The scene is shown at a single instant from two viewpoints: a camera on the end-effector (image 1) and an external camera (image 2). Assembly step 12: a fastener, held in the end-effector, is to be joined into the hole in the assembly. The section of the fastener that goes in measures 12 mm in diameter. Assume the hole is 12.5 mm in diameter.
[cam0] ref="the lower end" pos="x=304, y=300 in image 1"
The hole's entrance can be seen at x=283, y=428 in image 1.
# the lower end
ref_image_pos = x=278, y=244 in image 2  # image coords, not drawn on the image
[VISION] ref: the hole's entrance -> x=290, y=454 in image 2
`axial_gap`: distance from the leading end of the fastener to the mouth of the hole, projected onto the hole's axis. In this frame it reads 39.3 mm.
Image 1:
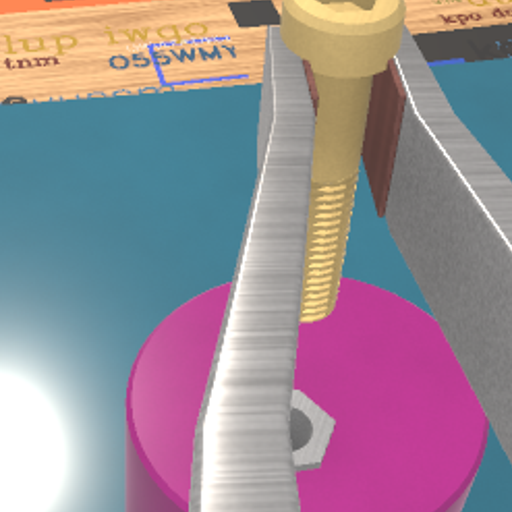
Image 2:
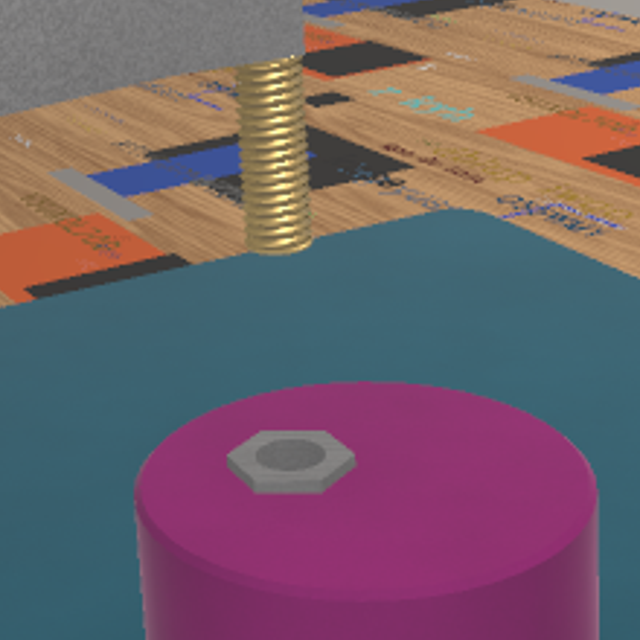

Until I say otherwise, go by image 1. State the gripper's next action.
It's lined up and straight, so slide it straight in.
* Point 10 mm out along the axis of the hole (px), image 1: x=288, y=399
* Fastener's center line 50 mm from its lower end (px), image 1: x=335, y=78
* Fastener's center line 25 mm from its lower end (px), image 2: x=270, y=103
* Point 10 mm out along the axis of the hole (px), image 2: x=287, y=402
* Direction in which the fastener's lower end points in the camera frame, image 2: [0.08, 0.97, 0.23]
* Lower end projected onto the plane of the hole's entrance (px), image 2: x=291, y=454
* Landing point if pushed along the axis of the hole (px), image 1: x=283, y=428
